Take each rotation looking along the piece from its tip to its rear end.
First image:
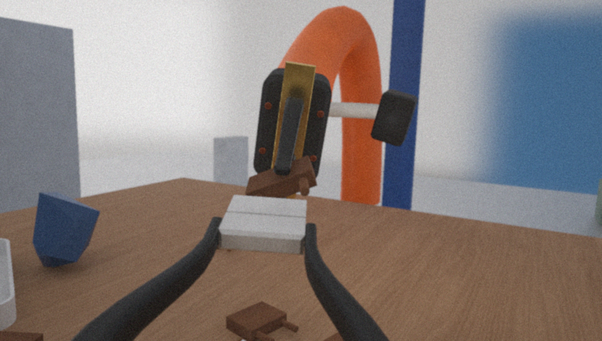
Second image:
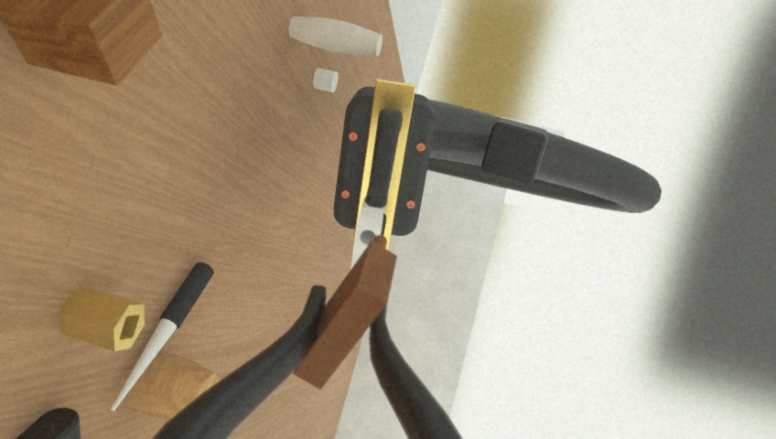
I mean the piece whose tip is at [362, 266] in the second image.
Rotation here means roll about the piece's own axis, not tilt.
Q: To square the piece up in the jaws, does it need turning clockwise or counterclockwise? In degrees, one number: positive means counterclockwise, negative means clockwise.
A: -29

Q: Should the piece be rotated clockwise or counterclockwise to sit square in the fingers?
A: clockwise
